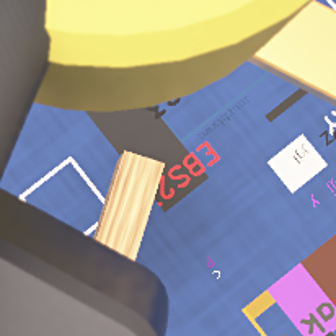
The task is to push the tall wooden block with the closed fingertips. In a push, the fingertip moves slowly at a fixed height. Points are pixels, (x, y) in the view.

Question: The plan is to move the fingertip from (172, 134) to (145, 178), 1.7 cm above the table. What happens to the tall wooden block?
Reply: It slides along with almost no turn.

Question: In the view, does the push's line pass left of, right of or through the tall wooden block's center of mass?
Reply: Through it

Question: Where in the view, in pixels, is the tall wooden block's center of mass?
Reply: (120, 221)

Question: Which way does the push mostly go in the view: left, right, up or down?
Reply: down
